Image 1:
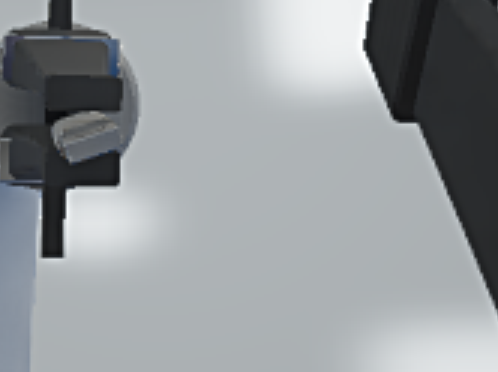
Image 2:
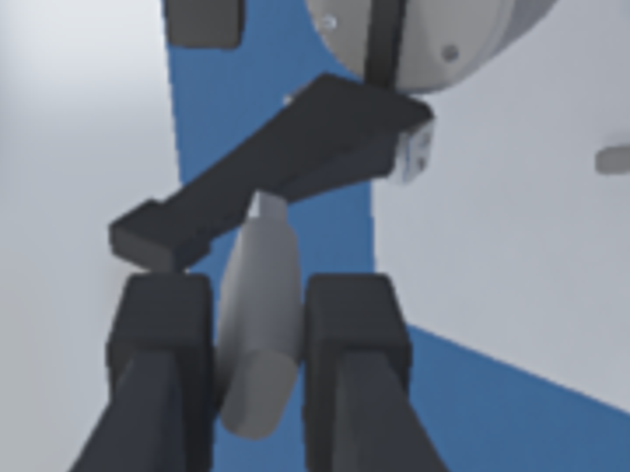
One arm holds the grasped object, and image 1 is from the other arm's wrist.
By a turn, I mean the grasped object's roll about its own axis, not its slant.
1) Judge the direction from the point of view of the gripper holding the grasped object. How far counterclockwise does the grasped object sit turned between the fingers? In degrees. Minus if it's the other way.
-18.5
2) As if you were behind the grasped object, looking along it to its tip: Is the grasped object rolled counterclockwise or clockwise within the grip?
Clockwise
